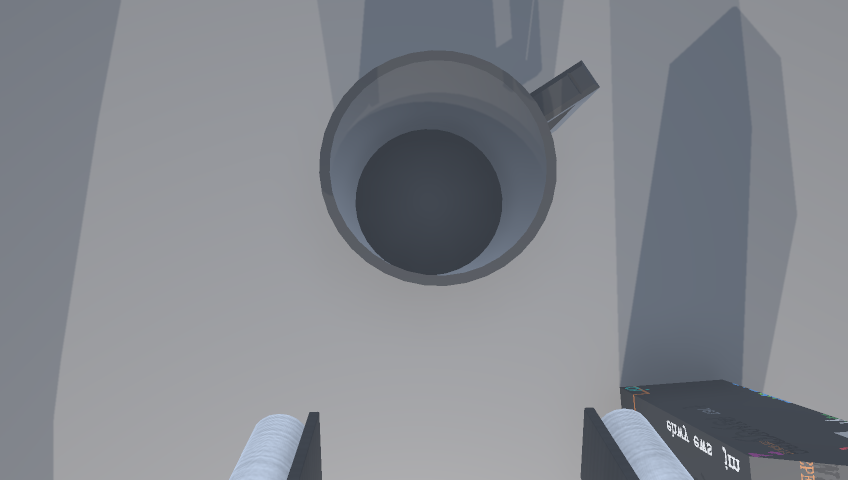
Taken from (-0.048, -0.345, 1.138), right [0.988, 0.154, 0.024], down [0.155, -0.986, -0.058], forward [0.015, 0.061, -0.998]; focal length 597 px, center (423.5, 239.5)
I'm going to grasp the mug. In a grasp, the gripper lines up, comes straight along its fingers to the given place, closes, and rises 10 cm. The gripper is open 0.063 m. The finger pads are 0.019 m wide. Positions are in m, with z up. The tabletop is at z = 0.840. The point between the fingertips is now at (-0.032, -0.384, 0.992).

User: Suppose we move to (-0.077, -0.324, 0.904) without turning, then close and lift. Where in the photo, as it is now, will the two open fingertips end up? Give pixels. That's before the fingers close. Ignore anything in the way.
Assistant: (263, 211) and (424, 210)

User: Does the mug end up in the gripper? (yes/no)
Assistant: yes

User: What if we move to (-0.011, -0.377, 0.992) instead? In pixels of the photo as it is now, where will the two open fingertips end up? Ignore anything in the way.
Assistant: (410, 430) and (668, 426)

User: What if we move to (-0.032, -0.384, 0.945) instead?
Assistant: (342, 404) and (539, 401)

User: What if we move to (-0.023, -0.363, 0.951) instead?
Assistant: (378, 346) and (579, 343)

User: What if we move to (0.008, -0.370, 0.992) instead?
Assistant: (494, 414) and (750, 410)

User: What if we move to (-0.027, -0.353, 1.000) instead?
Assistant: (359, 323) and (630, 320)

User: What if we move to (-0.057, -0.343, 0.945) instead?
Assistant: (286, 263) and (481, 262)
